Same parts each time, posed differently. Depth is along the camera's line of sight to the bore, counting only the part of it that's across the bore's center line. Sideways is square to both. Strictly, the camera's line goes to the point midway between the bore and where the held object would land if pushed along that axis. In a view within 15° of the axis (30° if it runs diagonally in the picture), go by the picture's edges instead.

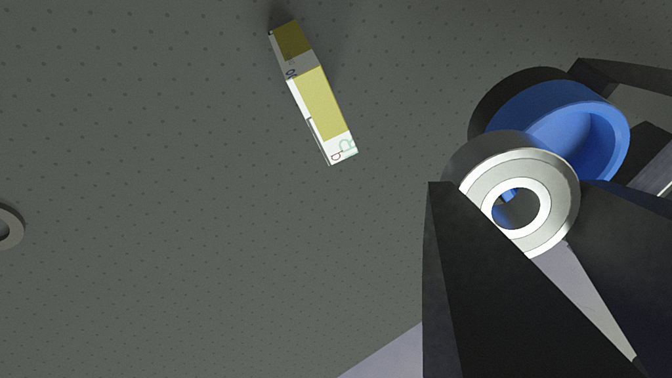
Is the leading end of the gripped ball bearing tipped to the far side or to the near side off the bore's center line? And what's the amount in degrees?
Far side, 14°

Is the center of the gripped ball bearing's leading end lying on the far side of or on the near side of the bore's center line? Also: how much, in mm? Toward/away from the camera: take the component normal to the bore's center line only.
Near side, 19.0 mm

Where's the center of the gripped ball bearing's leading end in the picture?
(497, 185)

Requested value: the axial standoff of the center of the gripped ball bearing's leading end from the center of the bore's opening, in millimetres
10.1 mm

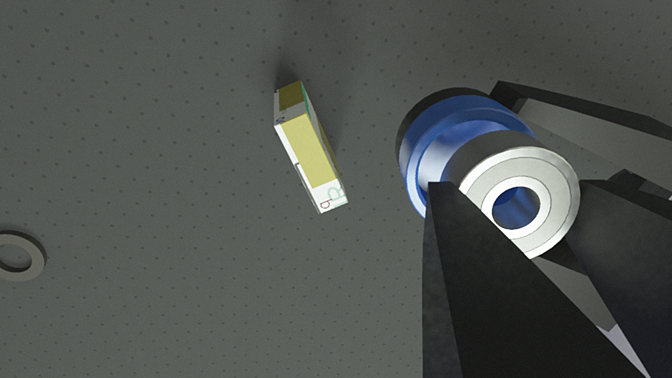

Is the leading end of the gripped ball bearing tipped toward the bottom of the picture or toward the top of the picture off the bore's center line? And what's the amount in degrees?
Down, 2°

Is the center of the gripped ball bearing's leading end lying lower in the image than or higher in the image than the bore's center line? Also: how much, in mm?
Higher, 1.8 mm

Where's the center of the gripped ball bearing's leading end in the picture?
(496, 186)

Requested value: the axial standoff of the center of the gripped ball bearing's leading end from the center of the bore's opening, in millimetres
11.6 mm

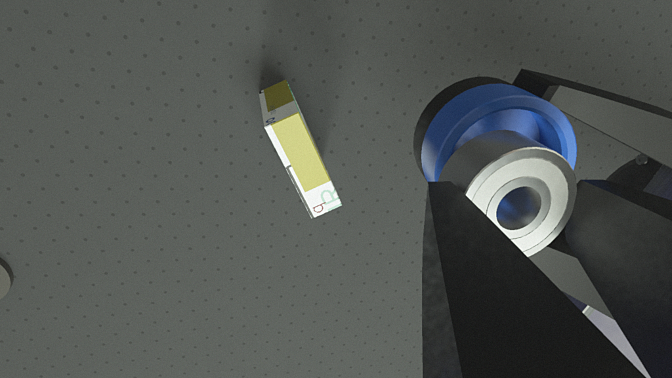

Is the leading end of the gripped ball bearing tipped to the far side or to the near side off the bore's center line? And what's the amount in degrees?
Near side, 5°

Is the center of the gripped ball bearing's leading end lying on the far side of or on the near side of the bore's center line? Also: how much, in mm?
Near side, 1.9 mm

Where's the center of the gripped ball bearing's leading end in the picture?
(490, 185)

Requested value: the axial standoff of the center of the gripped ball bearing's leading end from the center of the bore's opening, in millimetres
4.3 mm
